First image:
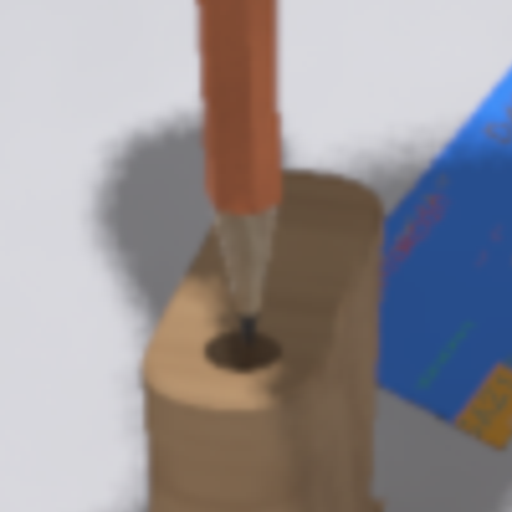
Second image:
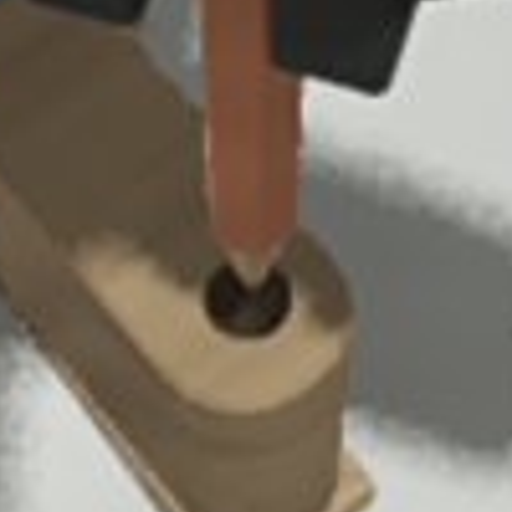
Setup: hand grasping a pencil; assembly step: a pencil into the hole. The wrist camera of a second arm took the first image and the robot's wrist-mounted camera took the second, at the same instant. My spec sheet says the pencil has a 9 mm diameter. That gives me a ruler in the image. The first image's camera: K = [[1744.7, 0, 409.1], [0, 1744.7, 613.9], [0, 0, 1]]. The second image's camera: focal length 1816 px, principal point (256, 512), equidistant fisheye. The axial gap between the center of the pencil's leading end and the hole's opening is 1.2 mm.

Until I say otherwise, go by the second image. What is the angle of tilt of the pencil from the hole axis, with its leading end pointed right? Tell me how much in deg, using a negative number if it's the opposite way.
-1
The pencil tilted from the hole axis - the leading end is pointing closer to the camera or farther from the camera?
Farther
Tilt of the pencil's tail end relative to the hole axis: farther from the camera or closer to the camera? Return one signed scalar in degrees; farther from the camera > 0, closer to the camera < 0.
-2
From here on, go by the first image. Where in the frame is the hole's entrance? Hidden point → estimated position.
(242, 351)
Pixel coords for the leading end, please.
(249, 343)
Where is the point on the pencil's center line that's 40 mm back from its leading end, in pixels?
(237, 31)
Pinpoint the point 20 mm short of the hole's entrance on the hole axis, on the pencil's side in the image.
(240, 203)
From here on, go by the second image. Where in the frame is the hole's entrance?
(247, 299)
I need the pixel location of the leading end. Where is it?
(252, 289)
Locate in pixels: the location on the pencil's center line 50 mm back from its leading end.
(251, 71)
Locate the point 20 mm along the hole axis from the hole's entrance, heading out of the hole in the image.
(242, 219)
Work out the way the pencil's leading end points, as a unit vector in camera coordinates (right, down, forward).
[0.00, 0.24, 0.97]
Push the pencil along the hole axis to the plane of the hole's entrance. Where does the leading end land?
(252, 294)
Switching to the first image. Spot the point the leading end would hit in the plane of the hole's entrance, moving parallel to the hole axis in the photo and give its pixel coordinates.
(249, 351)
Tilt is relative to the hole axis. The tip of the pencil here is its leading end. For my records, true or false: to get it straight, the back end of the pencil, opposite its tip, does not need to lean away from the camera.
False
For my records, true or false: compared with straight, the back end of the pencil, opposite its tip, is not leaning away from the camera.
True
